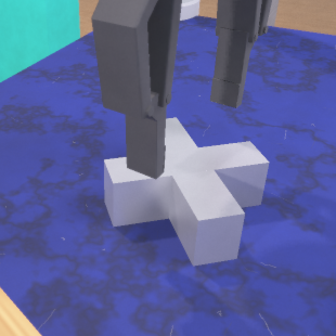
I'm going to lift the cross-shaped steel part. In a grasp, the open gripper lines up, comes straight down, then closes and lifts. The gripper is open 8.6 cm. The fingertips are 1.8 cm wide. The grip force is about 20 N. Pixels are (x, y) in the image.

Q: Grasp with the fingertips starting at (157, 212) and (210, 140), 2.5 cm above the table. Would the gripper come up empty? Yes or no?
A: No
